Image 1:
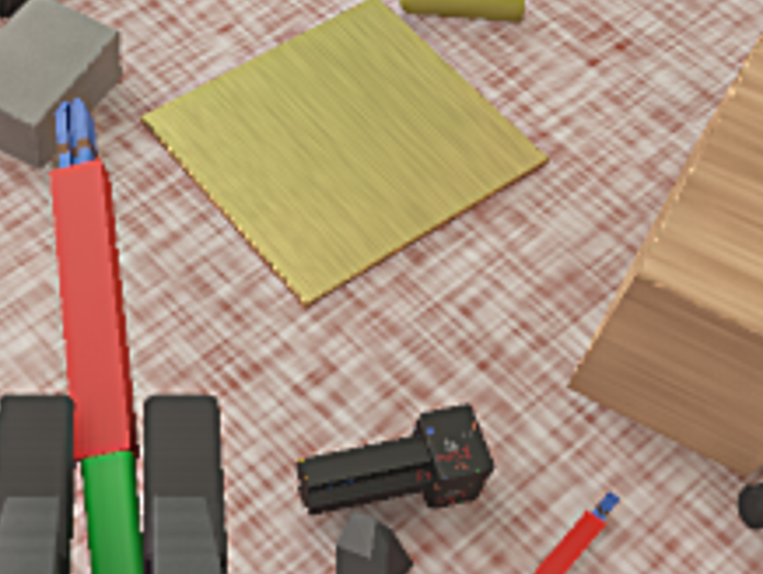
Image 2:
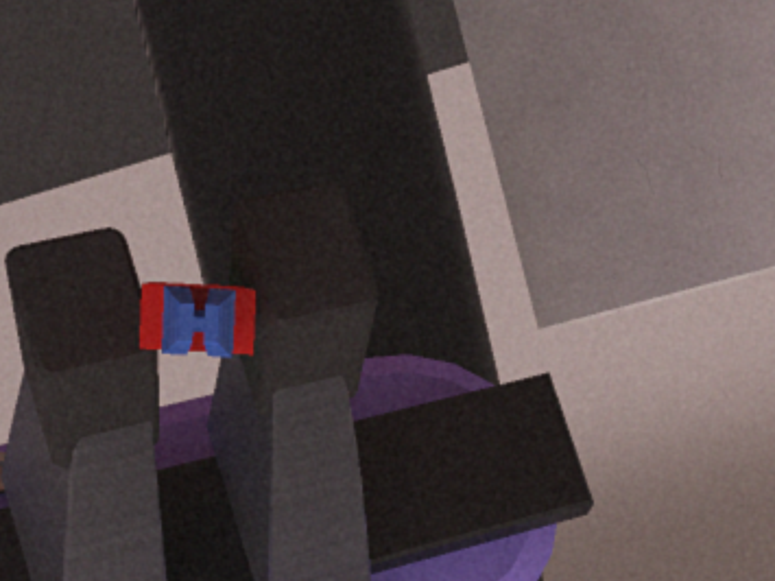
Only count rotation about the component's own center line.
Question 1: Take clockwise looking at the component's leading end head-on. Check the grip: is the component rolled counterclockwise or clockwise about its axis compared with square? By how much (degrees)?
clockwise, 16.7°

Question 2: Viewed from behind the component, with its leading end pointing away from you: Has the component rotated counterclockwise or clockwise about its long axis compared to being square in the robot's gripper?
counterclockwise

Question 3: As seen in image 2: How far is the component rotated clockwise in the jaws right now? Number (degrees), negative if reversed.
16.7
